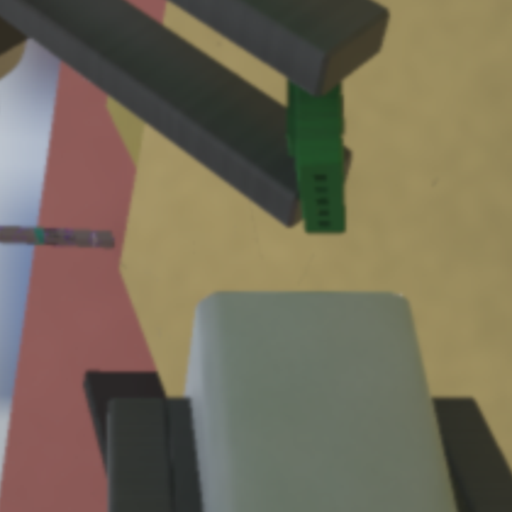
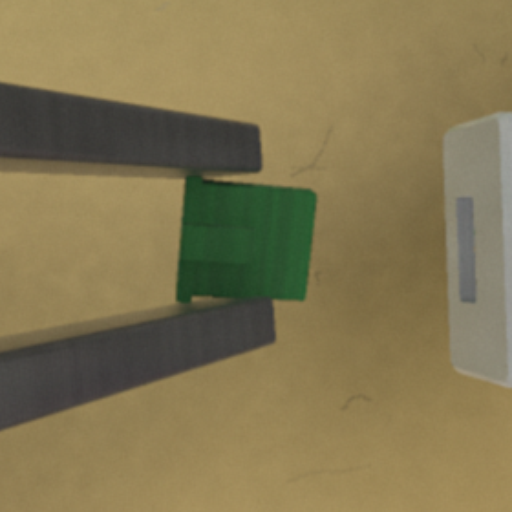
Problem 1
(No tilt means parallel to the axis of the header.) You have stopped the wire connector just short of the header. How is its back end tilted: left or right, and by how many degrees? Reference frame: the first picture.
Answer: Right, 7°
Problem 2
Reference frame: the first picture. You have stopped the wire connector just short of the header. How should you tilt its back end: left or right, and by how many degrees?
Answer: Left, 7°
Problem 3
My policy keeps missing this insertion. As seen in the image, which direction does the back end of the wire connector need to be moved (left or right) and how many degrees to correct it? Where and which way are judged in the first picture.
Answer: Left, 7 degrees
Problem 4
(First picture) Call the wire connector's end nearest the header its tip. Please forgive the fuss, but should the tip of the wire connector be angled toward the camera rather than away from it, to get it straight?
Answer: Yes
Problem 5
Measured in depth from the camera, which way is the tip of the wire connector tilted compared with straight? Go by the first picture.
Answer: Away from the camera
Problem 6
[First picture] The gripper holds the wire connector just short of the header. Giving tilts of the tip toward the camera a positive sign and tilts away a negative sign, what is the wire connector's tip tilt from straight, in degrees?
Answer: -4°
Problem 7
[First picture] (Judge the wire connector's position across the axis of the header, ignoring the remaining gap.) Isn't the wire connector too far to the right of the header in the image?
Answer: Yes
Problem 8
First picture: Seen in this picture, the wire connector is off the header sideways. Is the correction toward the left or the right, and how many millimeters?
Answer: Toward the left, 5 mm
